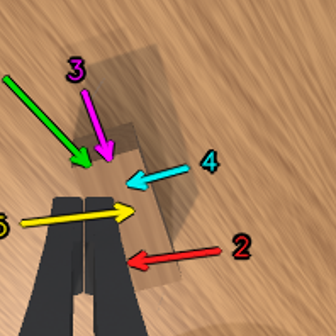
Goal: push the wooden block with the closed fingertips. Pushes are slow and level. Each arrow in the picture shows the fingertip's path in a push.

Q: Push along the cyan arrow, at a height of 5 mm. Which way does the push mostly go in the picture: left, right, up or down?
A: left

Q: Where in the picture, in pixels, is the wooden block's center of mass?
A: [128, 210]

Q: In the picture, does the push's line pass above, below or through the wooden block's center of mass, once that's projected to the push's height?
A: Above it

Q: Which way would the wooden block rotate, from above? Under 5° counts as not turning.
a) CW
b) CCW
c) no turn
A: b
